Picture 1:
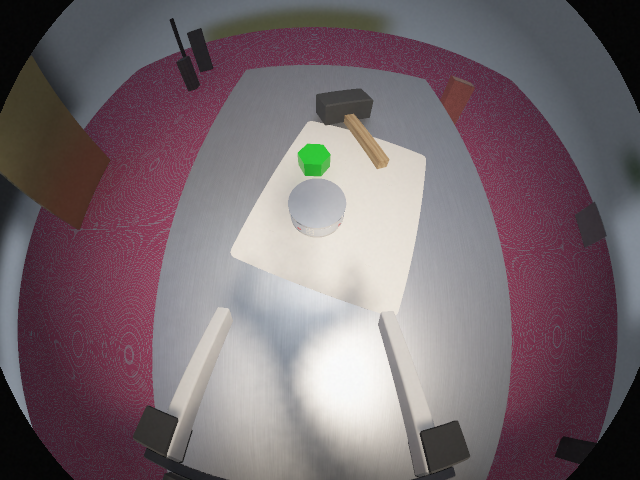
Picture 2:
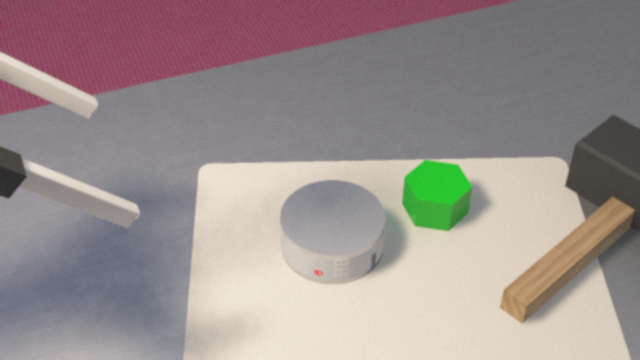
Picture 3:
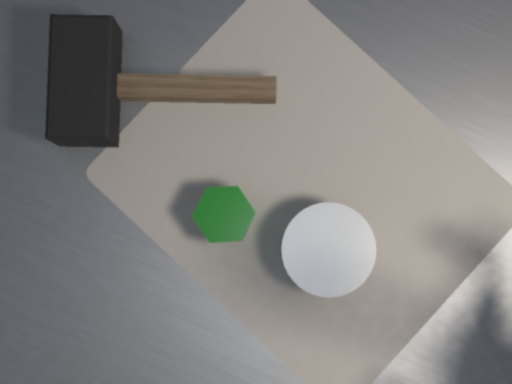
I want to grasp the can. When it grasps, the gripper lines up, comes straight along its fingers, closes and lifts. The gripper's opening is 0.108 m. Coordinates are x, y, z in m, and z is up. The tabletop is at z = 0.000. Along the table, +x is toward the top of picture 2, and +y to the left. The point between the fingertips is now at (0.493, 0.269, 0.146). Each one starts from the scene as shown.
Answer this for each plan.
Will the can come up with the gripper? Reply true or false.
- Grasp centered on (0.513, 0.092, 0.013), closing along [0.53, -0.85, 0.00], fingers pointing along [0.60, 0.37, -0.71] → false
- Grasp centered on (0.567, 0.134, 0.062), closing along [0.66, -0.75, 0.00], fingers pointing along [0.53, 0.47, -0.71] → false
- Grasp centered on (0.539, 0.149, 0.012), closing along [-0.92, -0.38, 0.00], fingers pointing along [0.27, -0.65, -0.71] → false
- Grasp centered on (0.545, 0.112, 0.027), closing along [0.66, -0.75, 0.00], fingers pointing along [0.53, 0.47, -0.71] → true
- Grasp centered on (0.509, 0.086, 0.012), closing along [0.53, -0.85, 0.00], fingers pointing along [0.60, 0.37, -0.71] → false
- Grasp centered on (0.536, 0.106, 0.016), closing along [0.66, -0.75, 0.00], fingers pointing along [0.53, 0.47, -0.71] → true
